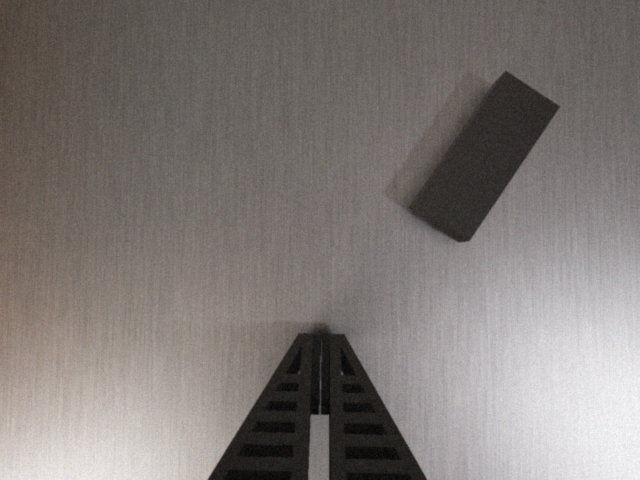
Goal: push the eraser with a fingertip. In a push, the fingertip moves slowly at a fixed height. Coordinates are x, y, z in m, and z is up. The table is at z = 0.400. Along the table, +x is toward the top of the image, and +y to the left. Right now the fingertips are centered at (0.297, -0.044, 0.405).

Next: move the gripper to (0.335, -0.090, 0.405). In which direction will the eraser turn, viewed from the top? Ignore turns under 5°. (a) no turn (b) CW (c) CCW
c

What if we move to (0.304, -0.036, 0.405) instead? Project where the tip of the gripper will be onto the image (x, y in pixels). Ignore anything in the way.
(296, 319)
